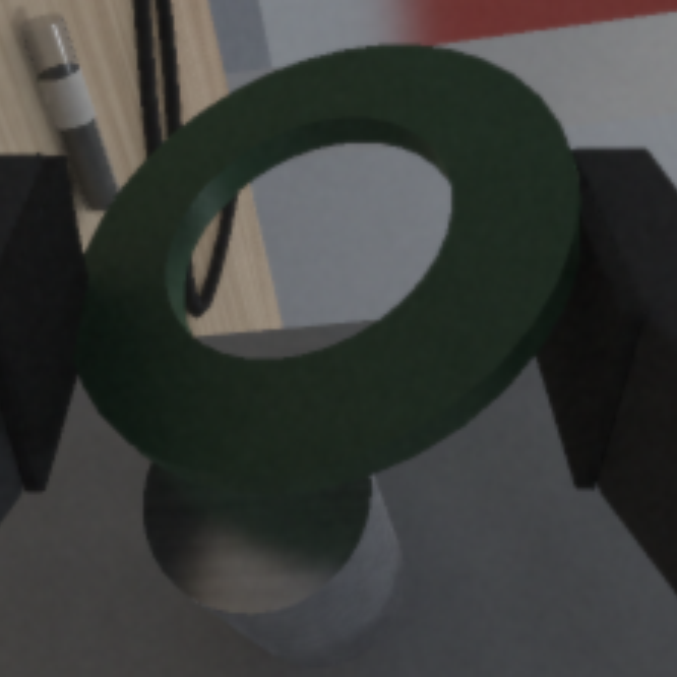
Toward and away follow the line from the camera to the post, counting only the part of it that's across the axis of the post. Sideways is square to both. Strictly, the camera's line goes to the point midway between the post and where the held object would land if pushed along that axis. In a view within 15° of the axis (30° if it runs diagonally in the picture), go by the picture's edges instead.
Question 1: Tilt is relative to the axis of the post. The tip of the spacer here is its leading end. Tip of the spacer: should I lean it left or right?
Left.
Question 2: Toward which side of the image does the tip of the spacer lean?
Right
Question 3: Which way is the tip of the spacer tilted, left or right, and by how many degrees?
Right, 7 degrees
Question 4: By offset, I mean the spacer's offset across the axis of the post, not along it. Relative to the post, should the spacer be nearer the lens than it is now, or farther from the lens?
Nearer
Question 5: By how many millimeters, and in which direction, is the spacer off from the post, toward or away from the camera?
17 mm away from the camera
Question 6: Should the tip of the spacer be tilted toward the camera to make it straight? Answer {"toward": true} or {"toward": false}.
{"toward": false}
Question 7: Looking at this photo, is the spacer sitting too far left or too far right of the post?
It's sitting too far right.
